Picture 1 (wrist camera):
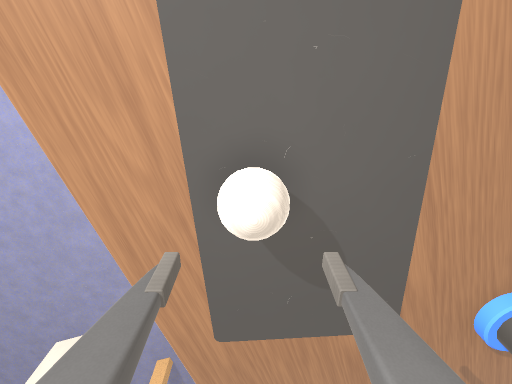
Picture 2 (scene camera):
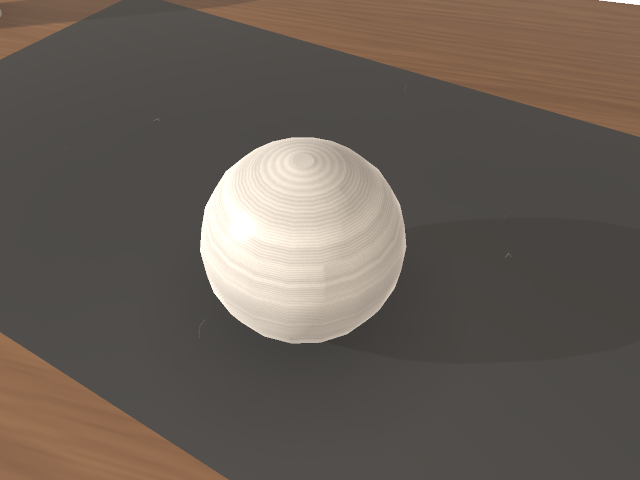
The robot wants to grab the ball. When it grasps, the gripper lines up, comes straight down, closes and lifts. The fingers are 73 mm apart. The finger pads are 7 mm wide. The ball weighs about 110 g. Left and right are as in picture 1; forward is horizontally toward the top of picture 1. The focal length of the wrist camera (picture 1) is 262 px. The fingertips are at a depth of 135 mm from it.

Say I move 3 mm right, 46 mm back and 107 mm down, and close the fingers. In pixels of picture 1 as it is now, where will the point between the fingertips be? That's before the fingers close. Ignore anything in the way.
[255, 230]

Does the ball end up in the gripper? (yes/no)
no

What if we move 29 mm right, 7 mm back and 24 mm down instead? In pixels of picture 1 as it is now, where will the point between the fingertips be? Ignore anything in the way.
[299, 243]

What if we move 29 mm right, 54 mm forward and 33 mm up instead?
[342, 182]

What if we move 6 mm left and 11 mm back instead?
[239, 276]

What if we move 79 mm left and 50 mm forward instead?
[70, 165]
